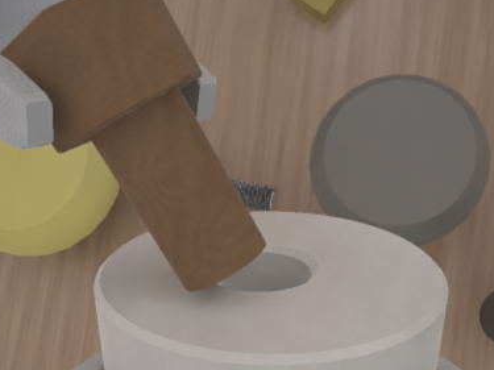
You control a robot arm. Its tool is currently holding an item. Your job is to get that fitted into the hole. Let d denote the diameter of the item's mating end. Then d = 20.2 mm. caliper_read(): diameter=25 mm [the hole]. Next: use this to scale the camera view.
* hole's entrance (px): (259, 265)
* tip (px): (225, 264)
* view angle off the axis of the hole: 66 degrees
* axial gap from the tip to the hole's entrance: 6 mm
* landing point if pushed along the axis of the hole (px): (226, 288)

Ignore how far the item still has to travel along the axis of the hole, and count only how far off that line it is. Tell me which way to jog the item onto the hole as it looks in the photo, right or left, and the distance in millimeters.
Right, 8 millimeters

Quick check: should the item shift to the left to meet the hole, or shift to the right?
It should shift to the right.

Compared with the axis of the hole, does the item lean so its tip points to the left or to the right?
right

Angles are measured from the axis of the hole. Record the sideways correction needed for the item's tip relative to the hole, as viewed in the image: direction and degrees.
Left, 29°

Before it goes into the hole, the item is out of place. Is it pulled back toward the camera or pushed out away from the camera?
Pulled back

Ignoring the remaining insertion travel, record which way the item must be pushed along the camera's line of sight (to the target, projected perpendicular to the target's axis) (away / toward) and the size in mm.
Away, 12 mm

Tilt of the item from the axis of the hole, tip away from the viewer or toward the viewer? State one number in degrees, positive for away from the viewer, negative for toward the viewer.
-7

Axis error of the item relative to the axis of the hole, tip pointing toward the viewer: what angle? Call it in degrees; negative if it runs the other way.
7
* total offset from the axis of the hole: 14 mm
